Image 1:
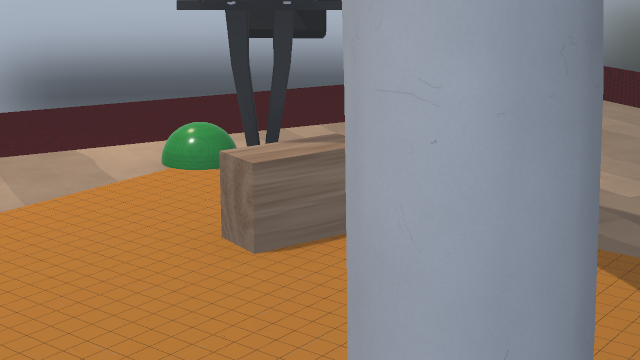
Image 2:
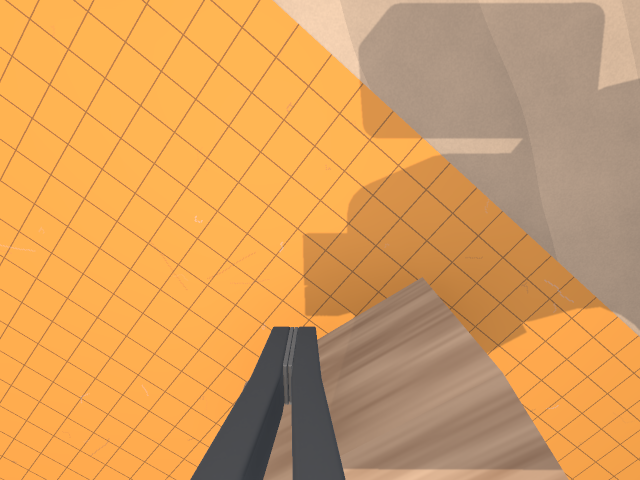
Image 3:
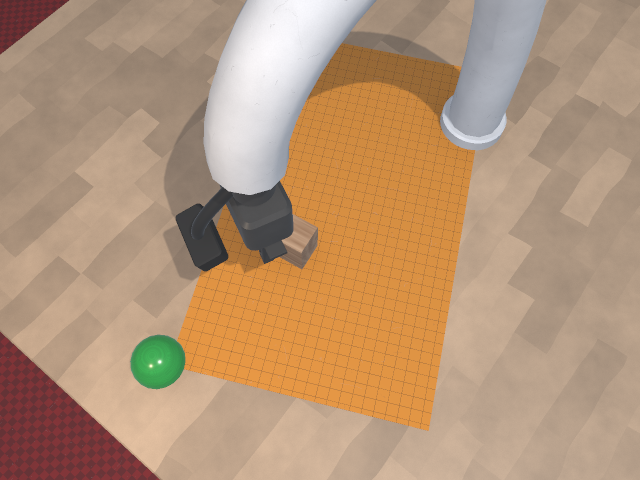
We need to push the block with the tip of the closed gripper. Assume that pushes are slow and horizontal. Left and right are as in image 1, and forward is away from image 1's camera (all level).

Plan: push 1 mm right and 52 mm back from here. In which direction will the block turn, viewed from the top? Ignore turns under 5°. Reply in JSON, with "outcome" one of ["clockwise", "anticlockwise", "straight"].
{"outcome": "anticlockwise"}
